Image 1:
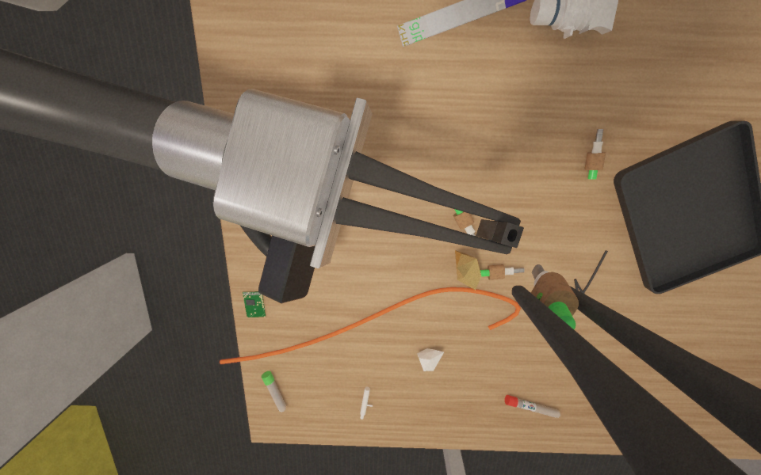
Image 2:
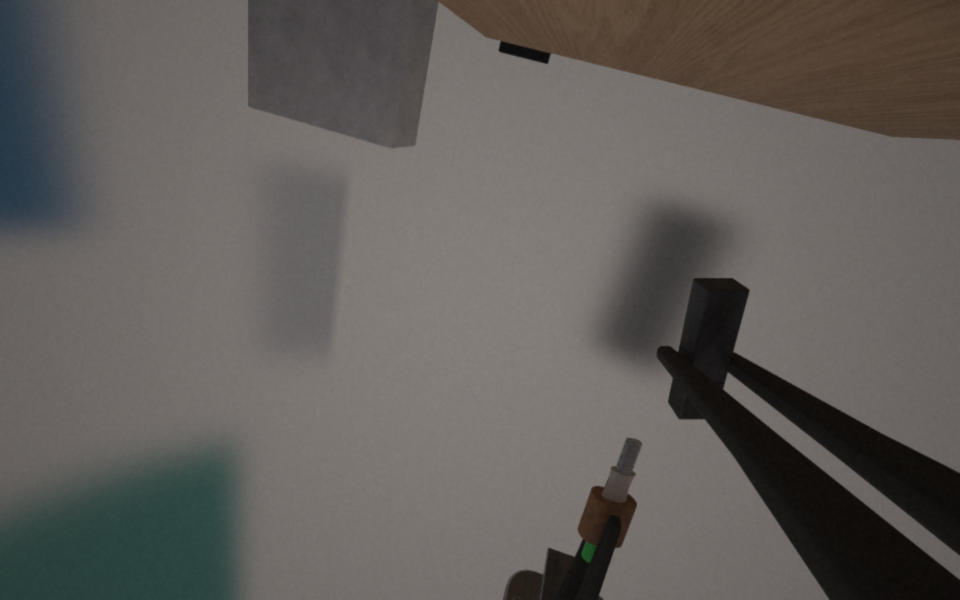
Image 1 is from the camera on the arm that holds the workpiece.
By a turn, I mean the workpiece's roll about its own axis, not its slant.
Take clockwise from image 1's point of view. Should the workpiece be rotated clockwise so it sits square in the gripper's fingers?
No

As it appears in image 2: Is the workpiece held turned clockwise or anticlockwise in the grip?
Anticlockwise

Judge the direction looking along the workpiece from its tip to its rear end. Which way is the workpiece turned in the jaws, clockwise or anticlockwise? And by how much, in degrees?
20° anticlockwise

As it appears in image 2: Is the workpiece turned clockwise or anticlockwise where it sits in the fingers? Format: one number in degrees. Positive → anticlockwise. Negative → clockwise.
+20
